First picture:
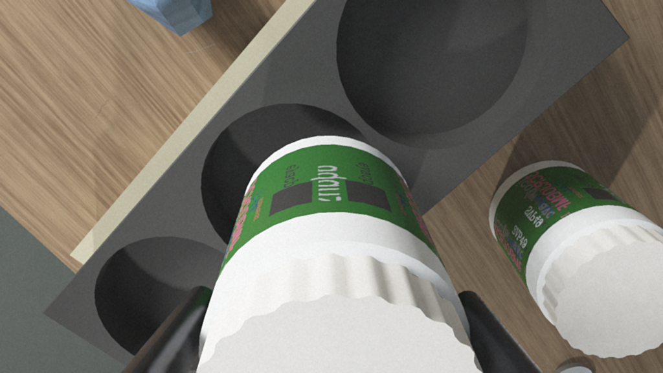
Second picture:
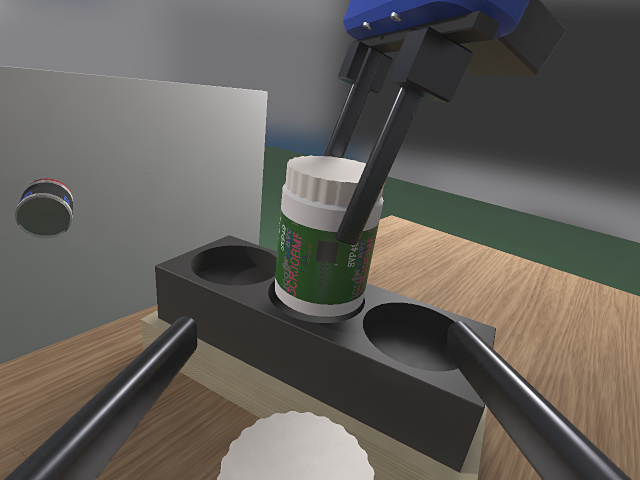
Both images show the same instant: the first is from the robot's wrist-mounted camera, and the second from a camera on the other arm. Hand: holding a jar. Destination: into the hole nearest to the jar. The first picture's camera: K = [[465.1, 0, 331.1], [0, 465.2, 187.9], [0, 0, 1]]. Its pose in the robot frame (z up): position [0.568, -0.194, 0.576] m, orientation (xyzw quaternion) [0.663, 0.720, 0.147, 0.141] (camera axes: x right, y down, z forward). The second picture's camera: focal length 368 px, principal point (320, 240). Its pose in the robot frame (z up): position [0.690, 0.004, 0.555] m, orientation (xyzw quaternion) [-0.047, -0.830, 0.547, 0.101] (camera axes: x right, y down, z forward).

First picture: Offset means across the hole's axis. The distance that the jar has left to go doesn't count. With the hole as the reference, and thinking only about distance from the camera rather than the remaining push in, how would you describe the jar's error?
Further from the camera than the target
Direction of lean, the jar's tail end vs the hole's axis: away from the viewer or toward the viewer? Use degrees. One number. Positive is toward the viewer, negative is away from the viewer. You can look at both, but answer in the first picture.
-0.1
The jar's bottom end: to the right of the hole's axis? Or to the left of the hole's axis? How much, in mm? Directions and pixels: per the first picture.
Right, 12.4 mm
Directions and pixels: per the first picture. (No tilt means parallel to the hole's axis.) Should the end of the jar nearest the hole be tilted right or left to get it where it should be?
right
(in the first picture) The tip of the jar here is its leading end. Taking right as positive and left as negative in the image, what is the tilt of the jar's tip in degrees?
-2.5°
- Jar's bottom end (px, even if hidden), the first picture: (327, 214)
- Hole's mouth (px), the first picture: (293, 194)
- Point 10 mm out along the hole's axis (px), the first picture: (291, 207)
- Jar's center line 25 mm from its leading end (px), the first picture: (329, 253)
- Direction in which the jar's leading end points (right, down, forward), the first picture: [-0.03, -0.41, 0.91]
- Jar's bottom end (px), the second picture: (319, 291)
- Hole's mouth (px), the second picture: (316, 294)
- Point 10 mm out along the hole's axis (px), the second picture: (318, 281)
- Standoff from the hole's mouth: 9.2 mm
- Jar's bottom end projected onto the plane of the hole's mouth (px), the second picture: (317, 304)
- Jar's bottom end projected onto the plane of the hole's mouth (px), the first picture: (328, 202)
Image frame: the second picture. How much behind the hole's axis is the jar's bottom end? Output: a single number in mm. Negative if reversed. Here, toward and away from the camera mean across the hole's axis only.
-12.4
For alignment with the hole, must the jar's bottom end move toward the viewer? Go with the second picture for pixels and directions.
No
